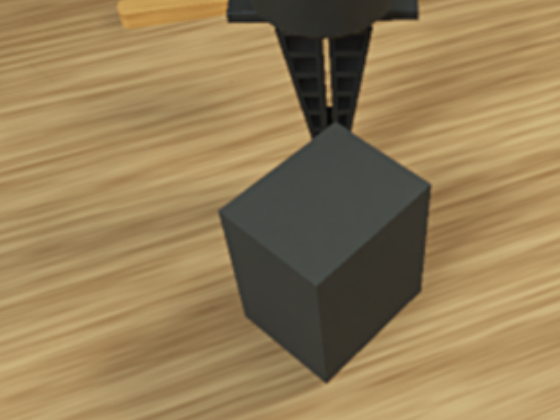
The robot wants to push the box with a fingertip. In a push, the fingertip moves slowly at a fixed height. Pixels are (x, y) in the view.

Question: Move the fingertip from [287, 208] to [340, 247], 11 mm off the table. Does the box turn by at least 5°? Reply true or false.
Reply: true
